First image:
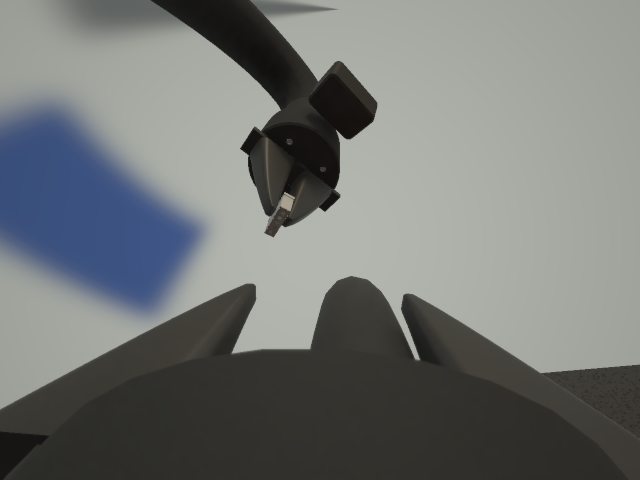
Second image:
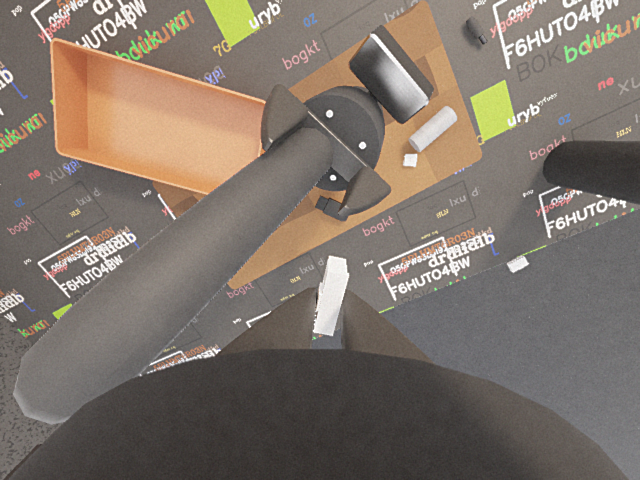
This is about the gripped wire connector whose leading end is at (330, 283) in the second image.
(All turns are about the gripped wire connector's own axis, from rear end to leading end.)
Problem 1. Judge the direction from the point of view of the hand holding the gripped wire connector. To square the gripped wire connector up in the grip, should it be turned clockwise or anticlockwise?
anticlockwise
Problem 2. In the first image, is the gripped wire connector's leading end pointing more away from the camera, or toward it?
toward
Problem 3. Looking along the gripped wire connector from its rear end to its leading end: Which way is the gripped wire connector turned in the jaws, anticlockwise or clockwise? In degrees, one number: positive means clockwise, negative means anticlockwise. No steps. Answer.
9
